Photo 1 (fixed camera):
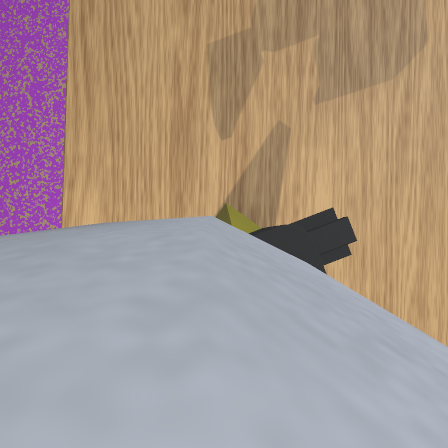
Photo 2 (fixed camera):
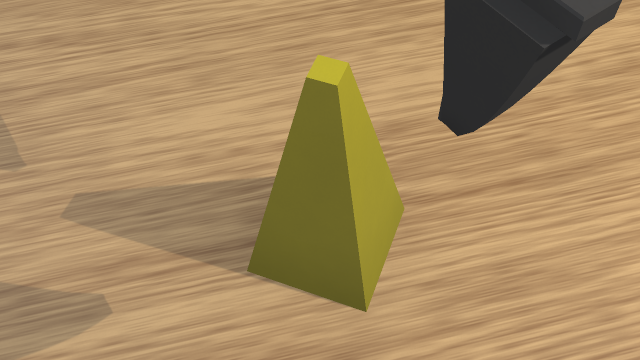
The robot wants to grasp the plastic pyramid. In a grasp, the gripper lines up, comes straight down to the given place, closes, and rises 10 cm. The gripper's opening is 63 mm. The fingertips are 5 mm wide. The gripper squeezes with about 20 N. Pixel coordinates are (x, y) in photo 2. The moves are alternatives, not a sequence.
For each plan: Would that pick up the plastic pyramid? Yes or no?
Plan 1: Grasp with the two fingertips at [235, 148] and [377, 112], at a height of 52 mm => No
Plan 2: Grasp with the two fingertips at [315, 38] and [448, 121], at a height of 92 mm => No
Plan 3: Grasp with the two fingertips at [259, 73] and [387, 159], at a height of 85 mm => Yes
